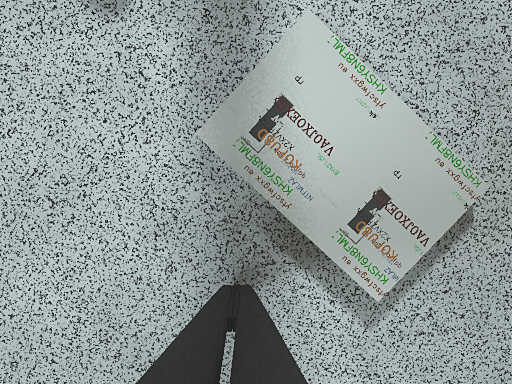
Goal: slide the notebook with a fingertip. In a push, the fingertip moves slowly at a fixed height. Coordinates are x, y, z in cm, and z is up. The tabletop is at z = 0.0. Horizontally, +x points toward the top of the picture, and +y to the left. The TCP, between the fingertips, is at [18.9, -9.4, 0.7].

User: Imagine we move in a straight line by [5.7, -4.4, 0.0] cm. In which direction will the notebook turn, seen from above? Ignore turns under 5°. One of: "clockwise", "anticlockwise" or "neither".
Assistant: neither

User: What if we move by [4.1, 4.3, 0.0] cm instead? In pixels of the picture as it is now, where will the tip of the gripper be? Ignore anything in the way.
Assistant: [163, 223]
